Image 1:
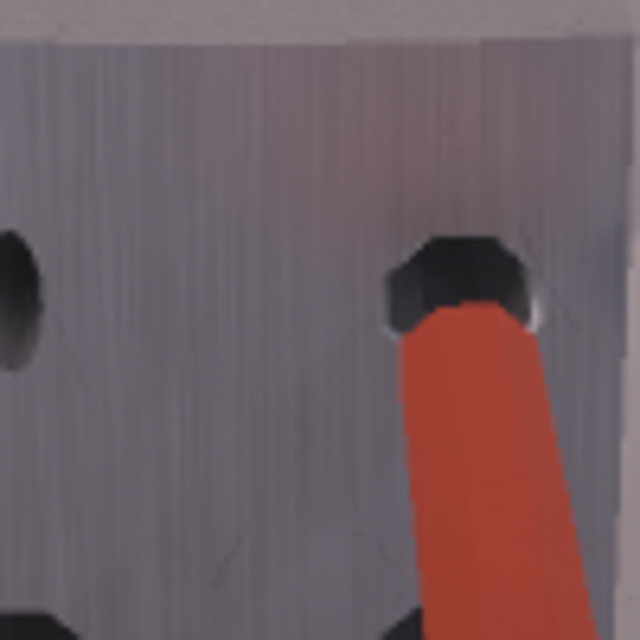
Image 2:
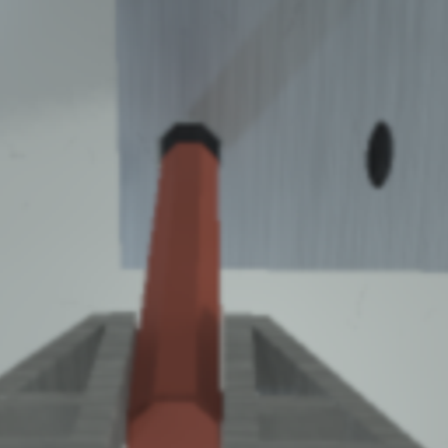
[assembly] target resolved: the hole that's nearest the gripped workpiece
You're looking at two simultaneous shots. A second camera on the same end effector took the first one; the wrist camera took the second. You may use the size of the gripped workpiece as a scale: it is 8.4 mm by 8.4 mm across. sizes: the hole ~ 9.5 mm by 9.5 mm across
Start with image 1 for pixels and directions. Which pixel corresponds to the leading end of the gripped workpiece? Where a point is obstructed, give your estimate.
[467, 358]

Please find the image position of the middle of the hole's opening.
[461, 301]

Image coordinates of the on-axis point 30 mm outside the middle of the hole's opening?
[495, 529]

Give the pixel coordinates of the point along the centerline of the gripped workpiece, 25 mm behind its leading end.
[497, 560]

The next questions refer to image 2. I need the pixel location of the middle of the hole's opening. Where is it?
[189, 152]

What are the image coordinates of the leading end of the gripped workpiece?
[189, 170]

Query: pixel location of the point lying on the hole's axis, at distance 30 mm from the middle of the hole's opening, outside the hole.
[185, 216]

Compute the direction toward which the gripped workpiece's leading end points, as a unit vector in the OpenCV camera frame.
[-0.01, -0.39, 0.92]

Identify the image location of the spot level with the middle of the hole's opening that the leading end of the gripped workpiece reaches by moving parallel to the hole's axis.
[190, 154]

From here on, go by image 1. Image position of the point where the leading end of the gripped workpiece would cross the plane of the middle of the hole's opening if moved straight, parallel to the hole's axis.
[458, 298]

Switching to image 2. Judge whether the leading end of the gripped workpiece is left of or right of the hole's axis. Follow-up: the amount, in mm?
0 mm
